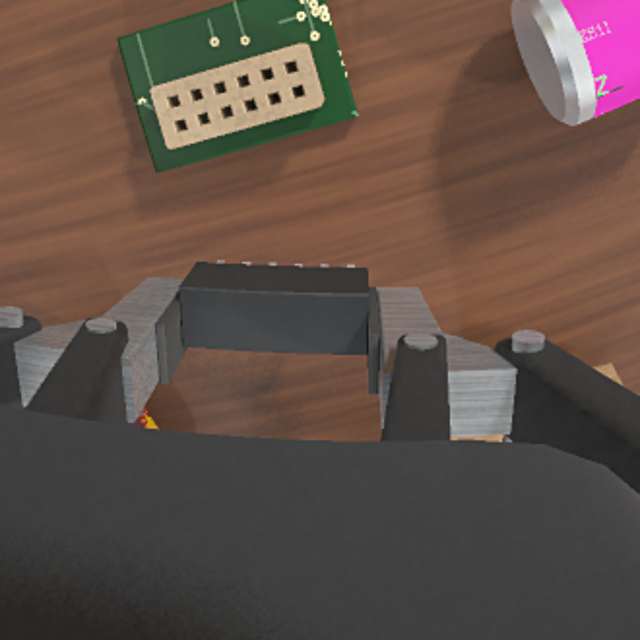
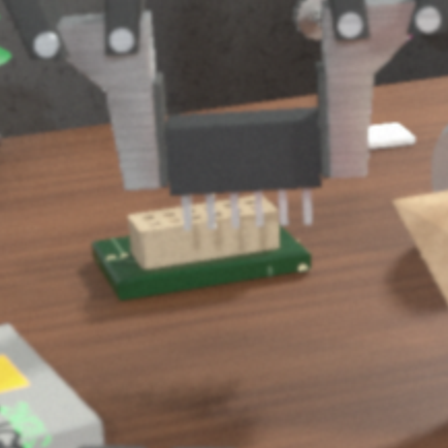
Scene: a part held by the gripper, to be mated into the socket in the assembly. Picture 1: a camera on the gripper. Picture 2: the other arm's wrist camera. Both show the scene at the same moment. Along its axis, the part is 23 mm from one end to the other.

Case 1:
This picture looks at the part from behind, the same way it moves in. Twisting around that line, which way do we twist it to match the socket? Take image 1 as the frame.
Counterclockwise.

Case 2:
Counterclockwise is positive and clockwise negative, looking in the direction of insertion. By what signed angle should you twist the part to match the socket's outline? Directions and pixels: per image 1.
+17°

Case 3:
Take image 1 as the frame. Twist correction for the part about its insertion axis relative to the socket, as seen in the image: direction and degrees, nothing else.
counterclockwise 17°

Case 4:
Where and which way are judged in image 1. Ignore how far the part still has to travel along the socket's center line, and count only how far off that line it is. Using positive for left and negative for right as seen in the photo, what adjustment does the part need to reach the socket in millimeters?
+10.8 mm

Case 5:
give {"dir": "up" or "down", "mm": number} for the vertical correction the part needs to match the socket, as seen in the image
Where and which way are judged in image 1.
{"dir": "up", "mm": 35.1}

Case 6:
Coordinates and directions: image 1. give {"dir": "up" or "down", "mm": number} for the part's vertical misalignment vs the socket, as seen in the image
{"dir": "down", "mm": 35.1}

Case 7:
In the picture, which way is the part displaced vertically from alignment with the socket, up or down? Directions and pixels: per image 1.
Down
